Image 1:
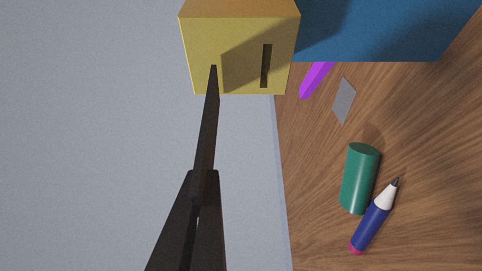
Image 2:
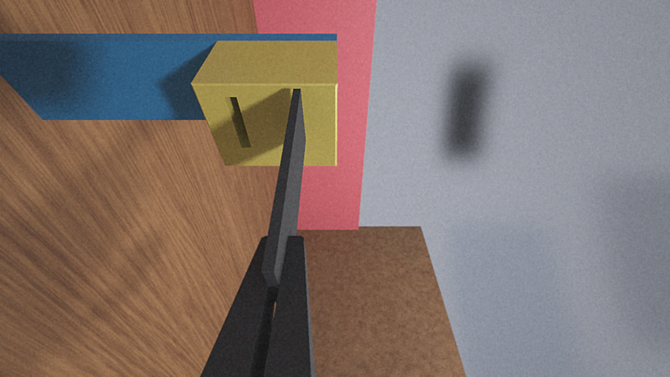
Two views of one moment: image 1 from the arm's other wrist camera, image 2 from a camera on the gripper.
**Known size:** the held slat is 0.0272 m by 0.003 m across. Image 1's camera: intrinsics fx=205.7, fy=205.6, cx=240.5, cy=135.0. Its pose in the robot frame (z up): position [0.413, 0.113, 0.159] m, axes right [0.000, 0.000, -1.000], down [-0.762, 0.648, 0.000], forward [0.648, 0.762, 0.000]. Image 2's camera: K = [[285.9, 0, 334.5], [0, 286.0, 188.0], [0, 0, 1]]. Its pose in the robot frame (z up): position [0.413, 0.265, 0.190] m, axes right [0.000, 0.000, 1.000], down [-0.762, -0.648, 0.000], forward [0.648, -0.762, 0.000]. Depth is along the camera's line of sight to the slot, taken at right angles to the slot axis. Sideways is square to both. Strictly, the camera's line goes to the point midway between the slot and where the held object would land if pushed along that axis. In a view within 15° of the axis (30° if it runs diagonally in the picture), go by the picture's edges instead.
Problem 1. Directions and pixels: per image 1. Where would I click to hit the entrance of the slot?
(265, 67)
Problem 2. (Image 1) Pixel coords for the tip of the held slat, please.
(216, 84)
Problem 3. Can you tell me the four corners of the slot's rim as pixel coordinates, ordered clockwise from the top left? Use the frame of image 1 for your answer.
(263, 43), (272, 43), (267, 87), (259, 87)
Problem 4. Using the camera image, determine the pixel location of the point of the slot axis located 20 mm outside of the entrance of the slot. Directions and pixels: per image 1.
(268, 88)
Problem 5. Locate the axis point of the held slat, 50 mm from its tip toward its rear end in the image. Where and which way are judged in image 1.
(207, 149)
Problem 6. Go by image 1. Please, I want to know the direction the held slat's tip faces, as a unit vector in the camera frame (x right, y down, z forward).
[0.00, -0.76, 0.65]
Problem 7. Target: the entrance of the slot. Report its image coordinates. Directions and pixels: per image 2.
(239, 124)
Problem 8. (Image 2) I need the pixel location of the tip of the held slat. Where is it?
(300, 116)
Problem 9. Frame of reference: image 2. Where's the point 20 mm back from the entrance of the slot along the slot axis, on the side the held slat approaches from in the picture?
(229, 153)
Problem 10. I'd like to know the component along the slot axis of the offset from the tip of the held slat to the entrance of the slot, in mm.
5 mm
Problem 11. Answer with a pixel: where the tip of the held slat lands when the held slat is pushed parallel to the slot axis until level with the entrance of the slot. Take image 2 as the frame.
(301, 109)
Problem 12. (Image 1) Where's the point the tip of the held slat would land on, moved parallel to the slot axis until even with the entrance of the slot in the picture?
(216, 79)
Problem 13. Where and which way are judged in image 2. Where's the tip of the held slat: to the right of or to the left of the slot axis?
right
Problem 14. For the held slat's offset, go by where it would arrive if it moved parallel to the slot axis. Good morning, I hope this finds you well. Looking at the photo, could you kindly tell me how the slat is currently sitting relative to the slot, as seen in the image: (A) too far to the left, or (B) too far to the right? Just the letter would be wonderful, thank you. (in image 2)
B
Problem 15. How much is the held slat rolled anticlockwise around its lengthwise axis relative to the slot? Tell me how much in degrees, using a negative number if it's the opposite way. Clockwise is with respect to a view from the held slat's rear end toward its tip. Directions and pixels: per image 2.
0
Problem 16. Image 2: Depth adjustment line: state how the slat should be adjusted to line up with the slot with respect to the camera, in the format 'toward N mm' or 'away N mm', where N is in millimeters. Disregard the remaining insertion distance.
away 18 mm
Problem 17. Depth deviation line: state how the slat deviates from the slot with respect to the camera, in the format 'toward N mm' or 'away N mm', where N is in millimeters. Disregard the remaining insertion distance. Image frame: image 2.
toward 18 mm
